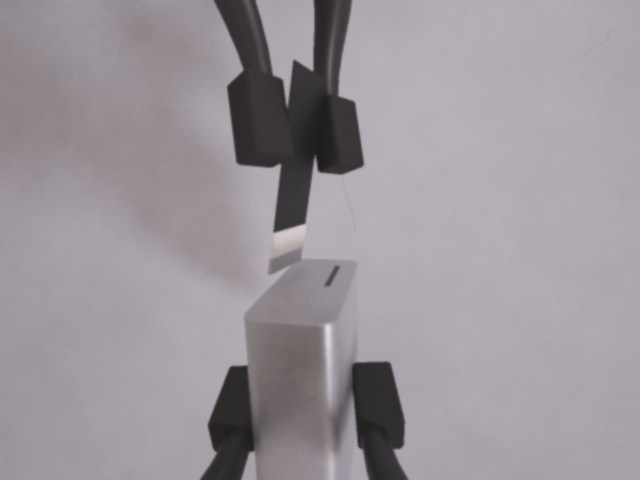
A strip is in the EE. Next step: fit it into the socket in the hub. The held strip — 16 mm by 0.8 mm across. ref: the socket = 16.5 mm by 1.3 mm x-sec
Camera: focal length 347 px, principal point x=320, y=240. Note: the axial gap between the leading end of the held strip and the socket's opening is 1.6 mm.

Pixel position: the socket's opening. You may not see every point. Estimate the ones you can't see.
x=332, y=274
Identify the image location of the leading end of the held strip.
x=285, y=266
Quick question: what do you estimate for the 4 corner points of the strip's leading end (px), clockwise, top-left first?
x=267, y=274, x=298, y=259, x=301, y=260, x=270, y=275
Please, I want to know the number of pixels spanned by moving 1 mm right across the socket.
4.1
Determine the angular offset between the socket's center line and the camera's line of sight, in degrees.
72
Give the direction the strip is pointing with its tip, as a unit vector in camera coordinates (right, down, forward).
[-0.15, 0.96, 0.24]
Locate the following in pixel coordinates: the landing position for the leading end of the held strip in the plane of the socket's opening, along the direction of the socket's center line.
x=285, y=272
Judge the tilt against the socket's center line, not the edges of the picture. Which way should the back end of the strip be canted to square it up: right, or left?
It should be canted left.
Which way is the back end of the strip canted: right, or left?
It's canted right.
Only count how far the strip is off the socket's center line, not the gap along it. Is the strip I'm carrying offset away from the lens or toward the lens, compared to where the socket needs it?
It's offset away from the lens.
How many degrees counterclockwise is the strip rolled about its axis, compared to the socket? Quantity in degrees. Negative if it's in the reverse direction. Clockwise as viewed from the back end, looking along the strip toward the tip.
-12
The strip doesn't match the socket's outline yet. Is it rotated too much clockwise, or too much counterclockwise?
It's rotated too much clockwise.
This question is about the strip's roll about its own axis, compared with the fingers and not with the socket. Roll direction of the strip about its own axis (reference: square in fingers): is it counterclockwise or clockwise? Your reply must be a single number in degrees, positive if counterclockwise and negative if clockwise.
+25
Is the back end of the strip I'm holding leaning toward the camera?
Yes.
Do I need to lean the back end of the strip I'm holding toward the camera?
No.
